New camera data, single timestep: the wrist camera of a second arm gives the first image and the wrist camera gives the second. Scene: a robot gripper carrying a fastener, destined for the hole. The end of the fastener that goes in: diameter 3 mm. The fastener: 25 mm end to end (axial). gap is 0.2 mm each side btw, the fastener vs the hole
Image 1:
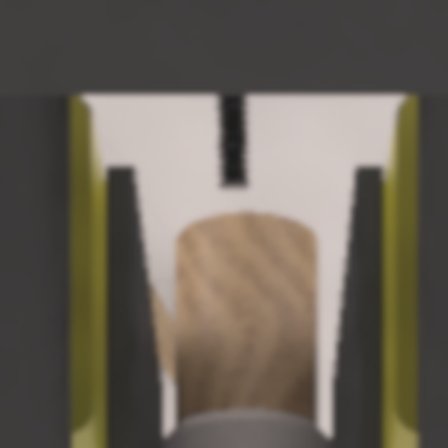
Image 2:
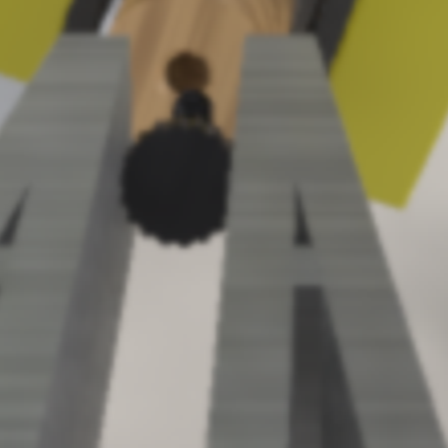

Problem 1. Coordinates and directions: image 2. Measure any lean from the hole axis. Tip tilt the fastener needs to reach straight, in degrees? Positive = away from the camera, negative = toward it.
-17°
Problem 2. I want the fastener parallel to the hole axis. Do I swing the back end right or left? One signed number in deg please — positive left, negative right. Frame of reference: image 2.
1
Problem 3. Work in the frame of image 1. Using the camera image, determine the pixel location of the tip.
(233, 187)
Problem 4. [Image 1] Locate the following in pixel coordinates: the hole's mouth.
(246, 245)
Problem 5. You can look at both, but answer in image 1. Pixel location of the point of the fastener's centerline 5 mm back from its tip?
(232, 124)
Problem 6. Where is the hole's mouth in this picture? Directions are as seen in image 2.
(186, 78)
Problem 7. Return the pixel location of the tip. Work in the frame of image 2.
(193, 108)
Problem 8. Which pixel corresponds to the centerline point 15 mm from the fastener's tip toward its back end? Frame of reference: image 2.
(186, 150)
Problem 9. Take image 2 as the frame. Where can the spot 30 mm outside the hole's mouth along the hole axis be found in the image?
(112, 294)
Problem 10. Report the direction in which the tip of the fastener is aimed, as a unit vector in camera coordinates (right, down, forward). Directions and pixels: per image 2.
[-0.04, -0.02, 1.00]
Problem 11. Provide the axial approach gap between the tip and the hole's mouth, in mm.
4.9 mm
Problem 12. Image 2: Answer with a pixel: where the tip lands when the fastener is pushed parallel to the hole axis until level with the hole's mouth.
(202, 79)
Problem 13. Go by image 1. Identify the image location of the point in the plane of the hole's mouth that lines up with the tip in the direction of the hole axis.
(233, 243)
